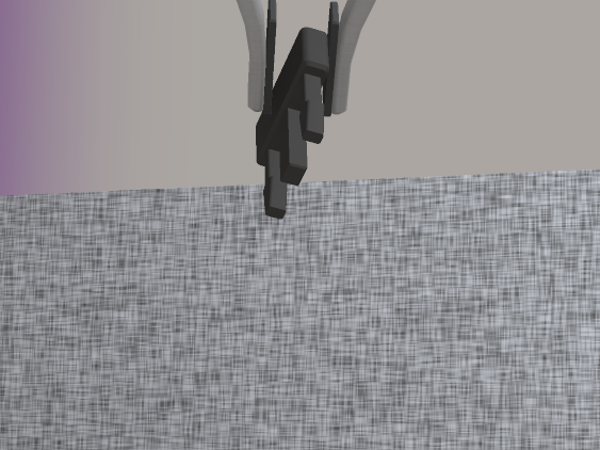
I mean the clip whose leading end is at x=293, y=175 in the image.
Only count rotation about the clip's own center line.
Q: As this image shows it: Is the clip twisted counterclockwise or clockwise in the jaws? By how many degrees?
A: clockwise, 17.3°

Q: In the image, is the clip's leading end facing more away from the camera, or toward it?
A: toward

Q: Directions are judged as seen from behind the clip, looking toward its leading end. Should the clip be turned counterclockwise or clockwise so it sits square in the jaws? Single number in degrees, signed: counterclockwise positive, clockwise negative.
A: -17.3
